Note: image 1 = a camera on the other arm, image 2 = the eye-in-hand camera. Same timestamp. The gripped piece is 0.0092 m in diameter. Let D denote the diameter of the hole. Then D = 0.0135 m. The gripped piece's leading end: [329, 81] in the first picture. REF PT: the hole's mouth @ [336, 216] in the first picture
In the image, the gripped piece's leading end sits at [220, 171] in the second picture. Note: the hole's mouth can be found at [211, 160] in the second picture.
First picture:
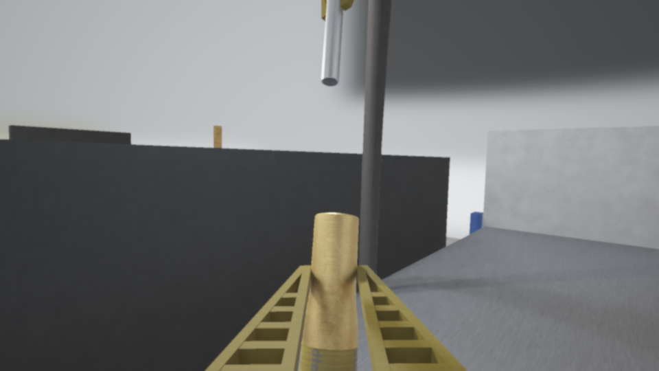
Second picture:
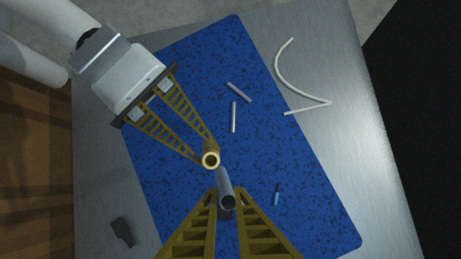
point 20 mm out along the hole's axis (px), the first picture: [339, 175]
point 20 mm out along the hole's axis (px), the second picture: [211, 164]
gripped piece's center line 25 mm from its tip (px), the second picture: [222, 179]

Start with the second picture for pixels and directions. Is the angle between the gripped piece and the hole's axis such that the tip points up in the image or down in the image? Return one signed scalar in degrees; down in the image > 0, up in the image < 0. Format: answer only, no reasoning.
0

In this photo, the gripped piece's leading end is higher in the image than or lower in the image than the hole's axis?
higher

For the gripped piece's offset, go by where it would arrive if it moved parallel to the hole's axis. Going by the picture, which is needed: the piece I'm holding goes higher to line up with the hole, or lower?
lower
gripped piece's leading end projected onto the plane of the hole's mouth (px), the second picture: [216, 156]
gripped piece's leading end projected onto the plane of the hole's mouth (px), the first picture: [320, 216]
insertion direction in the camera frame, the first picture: [-0.06, 0.96, -0.25]
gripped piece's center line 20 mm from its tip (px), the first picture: [332, 48]

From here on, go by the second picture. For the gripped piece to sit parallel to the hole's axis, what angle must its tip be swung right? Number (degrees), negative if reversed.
0
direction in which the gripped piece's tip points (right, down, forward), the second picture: [-0.10, -0.07, 0.99]

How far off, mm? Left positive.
-6.0 mm

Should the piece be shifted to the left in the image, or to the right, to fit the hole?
It should be shifted to the left.

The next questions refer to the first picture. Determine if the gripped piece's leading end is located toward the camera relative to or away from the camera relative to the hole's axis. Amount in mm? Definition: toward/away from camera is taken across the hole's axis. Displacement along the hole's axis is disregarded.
1.3 mm away

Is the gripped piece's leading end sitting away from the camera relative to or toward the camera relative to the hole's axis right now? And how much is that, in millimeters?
1.3 mm away
